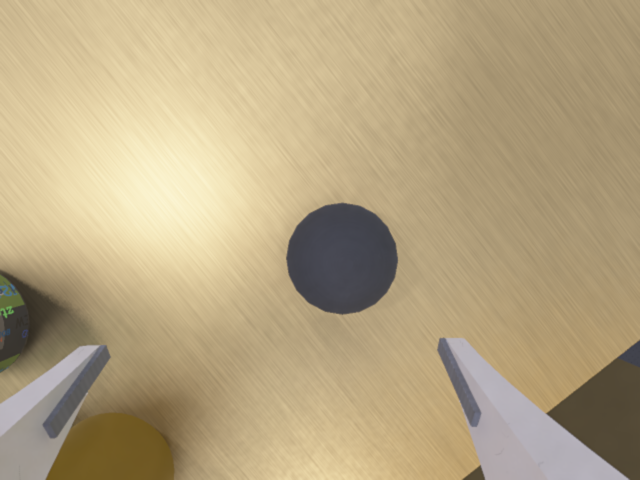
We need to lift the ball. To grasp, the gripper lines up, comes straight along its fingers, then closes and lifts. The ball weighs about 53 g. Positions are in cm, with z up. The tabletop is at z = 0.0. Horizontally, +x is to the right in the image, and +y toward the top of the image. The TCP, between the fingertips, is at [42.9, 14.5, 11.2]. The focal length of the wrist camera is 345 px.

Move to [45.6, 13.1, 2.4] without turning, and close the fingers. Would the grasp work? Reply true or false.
false

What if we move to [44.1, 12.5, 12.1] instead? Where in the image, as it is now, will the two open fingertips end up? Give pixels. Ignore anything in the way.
[139, 449] and [499, 439]

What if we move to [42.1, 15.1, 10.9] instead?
[82, 324] and [402, 318]
